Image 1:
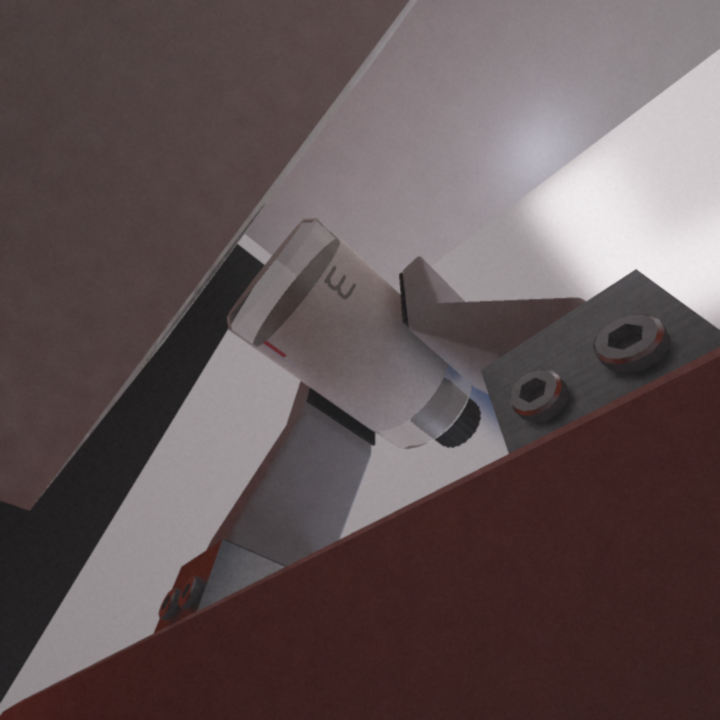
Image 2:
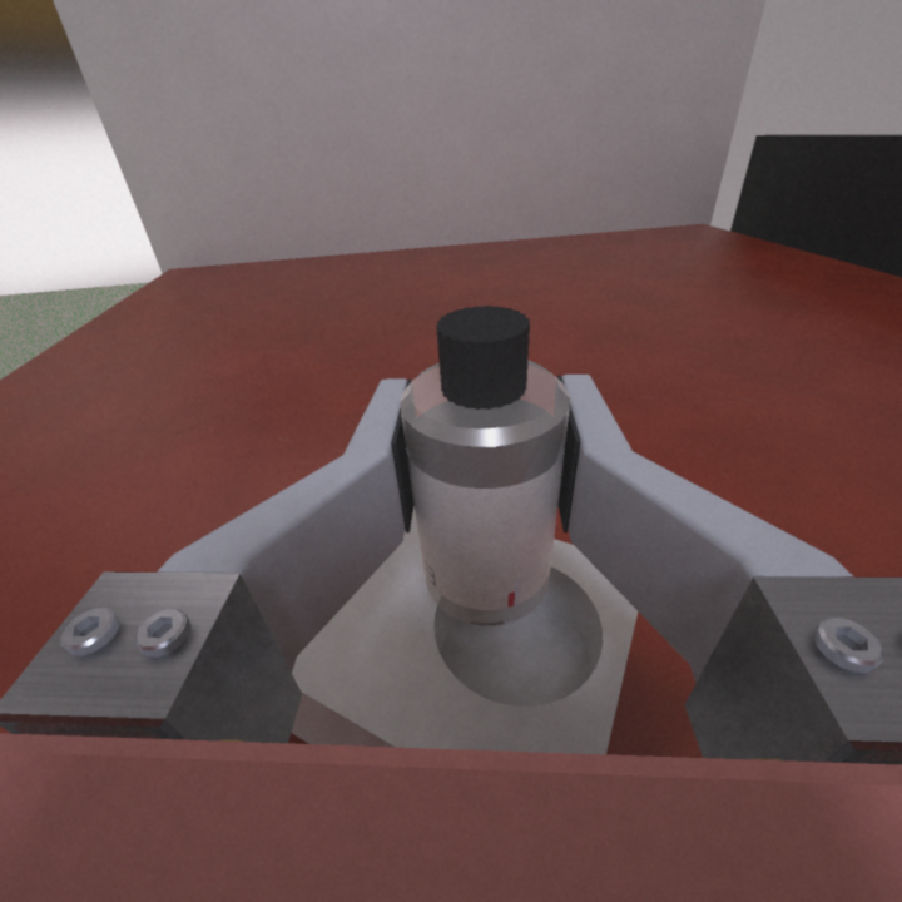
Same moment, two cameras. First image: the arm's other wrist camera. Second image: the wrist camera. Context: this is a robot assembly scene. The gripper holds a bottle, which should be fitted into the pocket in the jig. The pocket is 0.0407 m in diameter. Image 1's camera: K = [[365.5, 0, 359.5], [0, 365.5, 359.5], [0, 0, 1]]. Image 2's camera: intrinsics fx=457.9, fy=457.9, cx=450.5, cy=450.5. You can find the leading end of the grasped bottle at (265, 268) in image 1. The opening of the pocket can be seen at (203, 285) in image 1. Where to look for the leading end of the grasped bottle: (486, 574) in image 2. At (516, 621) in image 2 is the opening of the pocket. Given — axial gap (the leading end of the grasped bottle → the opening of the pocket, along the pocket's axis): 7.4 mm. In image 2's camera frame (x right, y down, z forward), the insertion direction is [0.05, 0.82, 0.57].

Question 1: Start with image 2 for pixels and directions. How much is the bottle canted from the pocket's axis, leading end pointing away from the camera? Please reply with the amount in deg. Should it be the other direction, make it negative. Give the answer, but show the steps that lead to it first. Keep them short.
Leading end at (486, 574)
50 mm back along its center line: (483, 405)
If it were straight, that would be at (484, 399)
The difference has a component of 5.4 px toward the camera
At about 2.62 px/mm, that's 5.4 / 2.62 = 2.1 mm
Its back end leans asin(2.1 / 50) = 2° that way, so its leading end points away from the camera
So: 2
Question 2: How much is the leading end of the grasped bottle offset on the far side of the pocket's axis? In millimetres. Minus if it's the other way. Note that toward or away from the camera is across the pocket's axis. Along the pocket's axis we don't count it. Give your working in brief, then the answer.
Image 2: leading end at (486, 574), pocket at (516, 621)
Image 1: leading end at (265, 268), pocket at (203, 285)
Let g be the gap along the axis, d the offset away from image 2's camera, and s the offset to the right in image 2
s ≈ -7.6 mm
In image 2 it looks 10.2 mm out along the axis: 0.57 g + 0.82 d + 0.05 s = 10.2
In image 1 it looks 7.5 mm out along the axis: 1.0 g + 0.01 d + 0.01 s = 7.5
Solving: g = 7.5 mm, d = 7.7 mm
So: 7.7
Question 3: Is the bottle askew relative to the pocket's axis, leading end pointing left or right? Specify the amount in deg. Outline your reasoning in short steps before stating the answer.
Leading end at (486, 574)
50 mm back along its center line: (483, 405)
If it were straight, that would be at (484, 399)
The difference has a component of 0.3 px right
At about 5.35 px/mm, that's 0.3 / 5.35 = 0.1 mm
Its back end leans asin(0.1 / 50) = 0° that way
So: 0 degrees
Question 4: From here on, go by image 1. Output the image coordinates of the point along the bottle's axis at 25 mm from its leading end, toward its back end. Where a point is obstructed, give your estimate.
(350, 337)
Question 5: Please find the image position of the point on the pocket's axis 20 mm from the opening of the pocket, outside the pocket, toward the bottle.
(285, 342)
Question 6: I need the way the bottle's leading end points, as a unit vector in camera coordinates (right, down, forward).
[-0.73, -0.57, -0.38]
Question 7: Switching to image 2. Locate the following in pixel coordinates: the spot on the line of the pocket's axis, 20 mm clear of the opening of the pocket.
(519, 566)
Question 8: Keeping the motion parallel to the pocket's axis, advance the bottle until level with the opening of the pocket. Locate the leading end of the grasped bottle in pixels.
(486, 593)
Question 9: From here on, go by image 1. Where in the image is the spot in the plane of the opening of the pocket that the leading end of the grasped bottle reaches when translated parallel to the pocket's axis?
(234, 244)
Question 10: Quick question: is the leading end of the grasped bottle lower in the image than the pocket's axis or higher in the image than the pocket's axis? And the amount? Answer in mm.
10.4 mm higher
